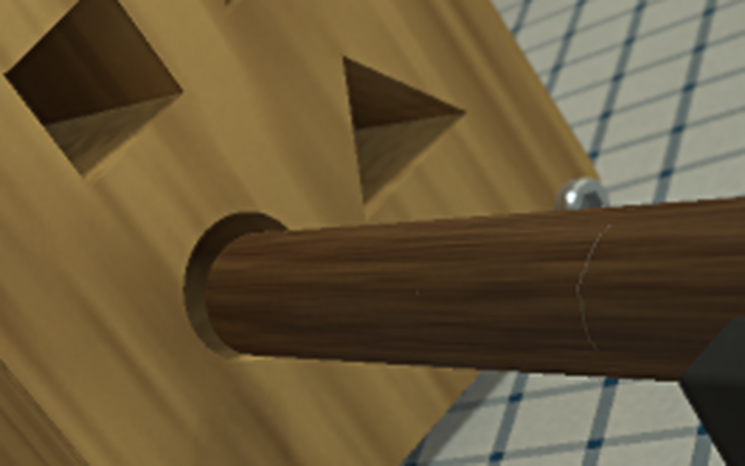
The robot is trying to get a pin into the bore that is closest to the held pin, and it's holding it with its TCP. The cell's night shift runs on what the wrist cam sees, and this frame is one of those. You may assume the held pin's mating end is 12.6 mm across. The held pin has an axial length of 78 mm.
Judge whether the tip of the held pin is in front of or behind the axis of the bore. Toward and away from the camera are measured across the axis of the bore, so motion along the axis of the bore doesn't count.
In front
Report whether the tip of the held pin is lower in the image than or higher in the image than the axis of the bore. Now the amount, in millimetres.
Lower, 1 mm
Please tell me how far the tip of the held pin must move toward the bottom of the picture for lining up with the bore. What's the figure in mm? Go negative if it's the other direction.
-1
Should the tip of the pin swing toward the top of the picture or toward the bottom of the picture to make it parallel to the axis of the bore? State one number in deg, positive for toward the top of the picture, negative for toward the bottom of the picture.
0
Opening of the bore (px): [247, 286]
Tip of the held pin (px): [257, 294]
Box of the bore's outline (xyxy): [183, 211, 308, 360]
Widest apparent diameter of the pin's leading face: 123 px
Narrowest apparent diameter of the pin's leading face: 102 px
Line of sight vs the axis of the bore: 40 deg
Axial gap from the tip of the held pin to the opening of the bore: 3 mm
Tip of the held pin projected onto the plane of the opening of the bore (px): [235, 294]
